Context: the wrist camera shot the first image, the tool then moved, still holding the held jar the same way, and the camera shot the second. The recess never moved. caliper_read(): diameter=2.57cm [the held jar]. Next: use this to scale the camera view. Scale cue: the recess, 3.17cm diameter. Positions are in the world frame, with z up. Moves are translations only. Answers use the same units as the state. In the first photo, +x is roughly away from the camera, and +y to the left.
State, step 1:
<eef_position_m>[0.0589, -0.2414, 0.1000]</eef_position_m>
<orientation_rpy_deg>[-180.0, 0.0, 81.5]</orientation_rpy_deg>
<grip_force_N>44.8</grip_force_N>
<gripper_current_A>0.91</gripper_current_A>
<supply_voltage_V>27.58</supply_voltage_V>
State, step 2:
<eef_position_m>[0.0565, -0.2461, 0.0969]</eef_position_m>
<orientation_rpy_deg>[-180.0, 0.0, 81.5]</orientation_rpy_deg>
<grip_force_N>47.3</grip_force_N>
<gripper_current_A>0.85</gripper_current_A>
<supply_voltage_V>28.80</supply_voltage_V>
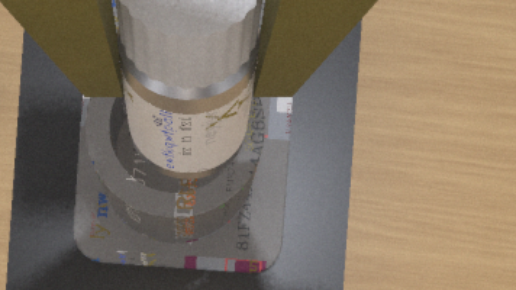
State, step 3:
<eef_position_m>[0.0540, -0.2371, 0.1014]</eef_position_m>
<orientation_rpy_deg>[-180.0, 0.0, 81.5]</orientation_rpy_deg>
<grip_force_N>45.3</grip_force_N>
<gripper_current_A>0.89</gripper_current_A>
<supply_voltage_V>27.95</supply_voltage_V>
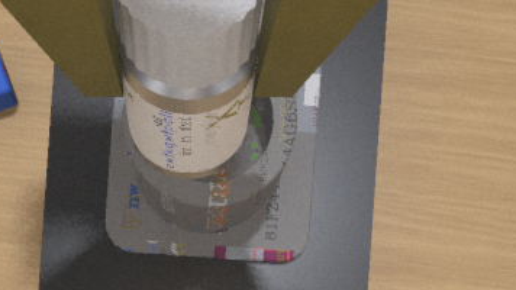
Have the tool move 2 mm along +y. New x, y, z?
[0.0540, -0.2351, 0.1014]

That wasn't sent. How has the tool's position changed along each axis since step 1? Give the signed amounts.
[-0.0049, 0.0043, 0.0014]
